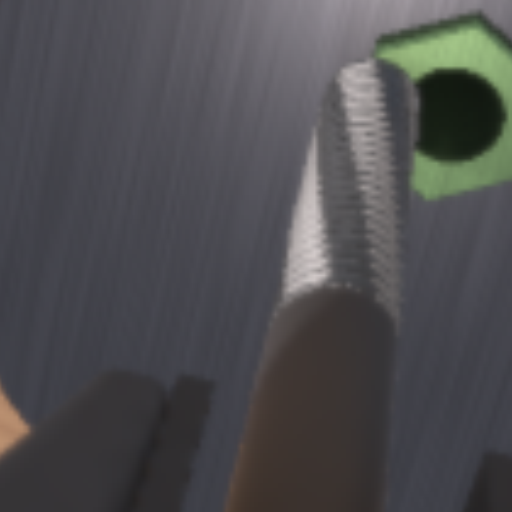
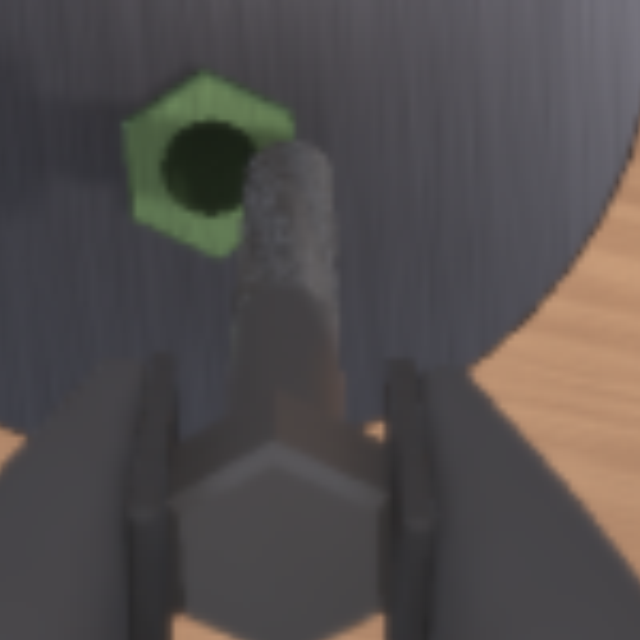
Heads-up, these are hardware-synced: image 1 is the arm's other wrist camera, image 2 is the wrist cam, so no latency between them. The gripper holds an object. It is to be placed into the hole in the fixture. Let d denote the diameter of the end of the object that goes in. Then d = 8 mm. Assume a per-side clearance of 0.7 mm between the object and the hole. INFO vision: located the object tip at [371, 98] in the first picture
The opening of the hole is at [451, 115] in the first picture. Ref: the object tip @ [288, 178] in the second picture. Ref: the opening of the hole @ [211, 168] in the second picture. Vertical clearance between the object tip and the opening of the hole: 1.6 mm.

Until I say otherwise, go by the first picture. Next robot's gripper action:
Tilt the object's tail end 4 degrees to the far side, pivoting on its tip. Move the object 6.9 mm right and 1.6 mm to the far side. Then guide it straight in.
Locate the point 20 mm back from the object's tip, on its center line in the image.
[348, 244]
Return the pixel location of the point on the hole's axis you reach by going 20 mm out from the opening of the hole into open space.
[436, 276]
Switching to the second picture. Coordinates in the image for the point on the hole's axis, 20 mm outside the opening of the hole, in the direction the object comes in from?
[202, 245]
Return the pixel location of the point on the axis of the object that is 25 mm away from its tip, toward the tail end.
[285, 304]
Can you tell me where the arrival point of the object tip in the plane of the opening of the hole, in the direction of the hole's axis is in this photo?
[288, 173]
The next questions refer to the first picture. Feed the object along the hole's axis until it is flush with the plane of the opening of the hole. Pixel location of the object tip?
[373, 88]
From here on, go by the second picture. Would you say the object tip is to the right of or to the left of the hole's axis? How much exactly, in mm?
7.1 mm right
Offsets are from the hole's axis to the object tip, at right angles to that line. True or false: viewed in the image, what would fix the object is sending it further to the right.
False
